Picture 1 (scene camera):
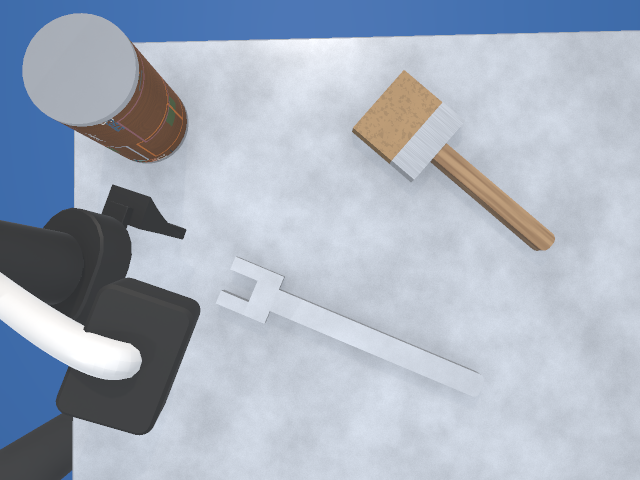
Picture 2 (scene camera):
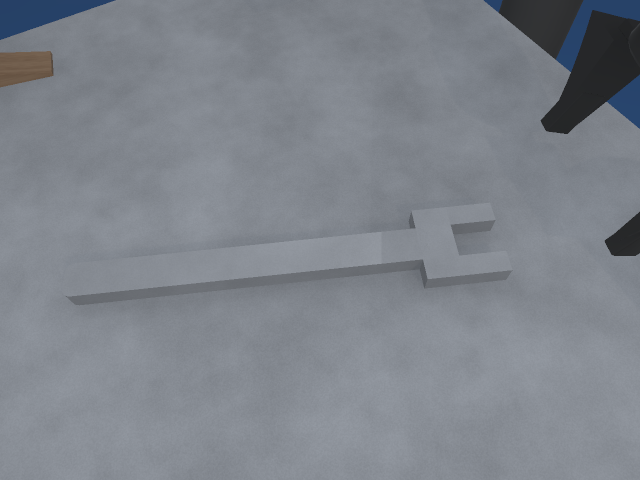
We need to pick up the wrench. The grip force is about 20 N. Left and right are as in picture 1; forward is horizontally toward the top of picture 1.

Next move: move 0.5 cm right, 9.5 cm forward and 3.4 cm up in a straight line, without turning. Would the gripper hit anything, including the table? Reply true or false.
true
